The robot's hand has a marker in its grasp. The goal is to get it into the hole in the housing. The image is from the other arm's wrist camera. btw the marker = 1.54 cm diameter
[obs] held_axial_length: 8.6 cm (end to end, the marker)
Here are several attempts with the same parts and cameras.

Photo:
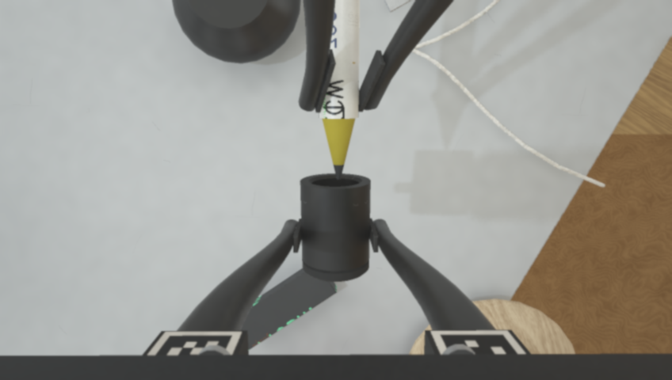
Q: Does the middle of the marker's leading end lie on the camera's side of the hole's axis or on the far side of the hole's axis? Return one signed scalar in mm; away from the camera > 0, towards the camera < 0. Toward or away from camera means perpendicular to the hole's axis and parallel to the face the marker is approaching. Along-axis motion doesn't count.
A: 0

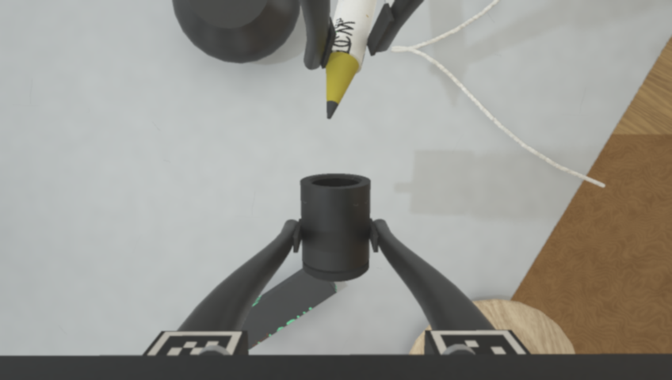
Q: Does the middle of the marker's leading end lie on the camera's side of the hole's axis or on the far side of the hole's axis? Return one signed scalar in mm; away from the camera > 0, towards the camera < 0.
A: -8

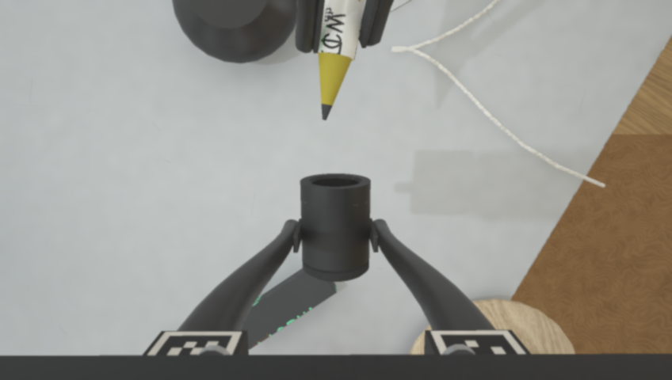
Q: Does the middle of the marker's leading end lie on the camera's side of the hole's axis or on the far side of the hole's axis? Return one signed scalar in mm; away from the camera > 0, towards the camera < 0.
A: 3

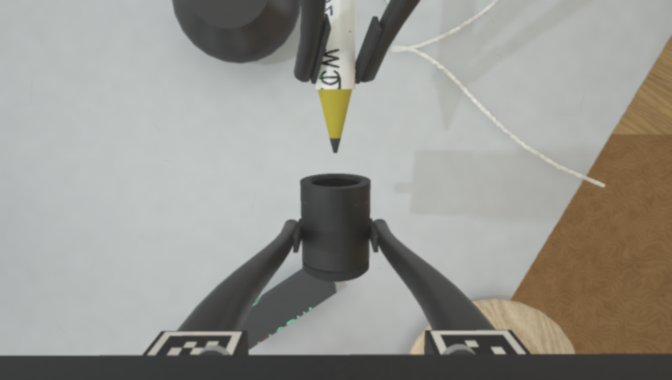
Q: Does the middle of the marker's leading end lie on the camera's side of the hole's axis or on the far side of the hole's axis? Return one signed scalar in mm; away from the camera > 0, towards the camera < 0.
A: 0

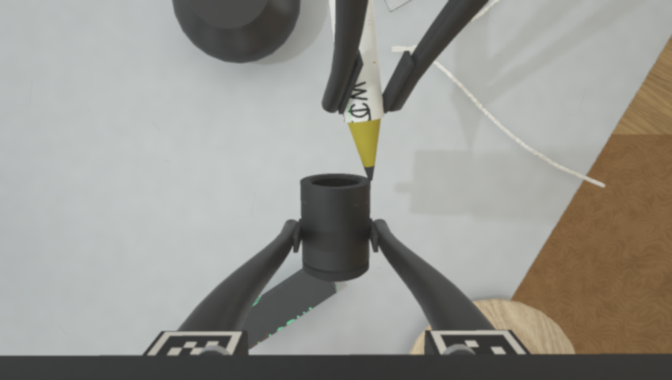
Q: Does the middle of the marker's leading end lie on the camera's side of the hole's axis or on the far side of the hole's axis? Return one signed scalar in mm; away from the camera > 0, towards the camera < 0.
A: -1

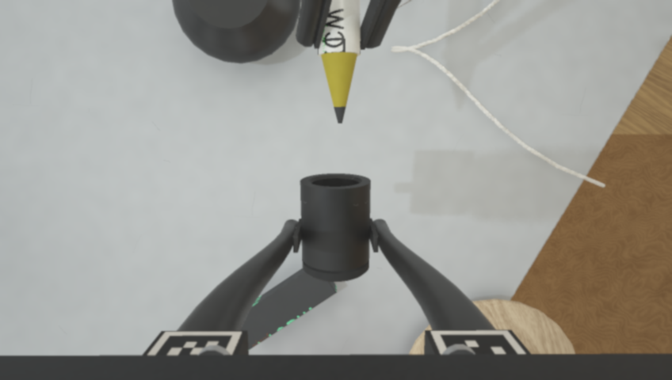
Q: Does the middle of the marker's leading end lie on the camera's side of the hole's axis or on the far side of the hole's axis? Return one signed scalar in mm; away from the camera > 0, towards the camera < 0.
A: -6
